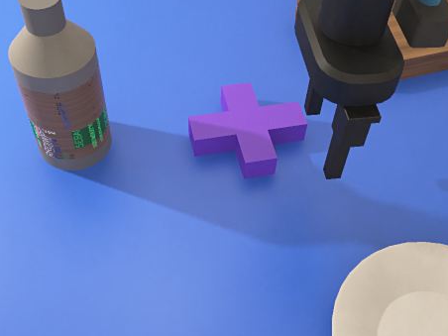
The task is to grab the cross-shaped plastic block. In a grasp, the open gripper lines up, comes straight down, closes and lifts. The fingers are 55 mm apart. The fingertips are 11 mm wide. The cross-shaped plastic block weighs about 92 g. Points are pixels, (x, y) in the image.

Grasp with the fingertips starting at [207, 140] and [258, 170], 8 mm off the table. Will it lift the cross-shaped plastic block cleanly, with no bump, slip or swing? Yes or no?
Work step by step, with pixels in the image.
Way in: a finger hits the cross-shaped plastic block at [266, 159].
Answer: No
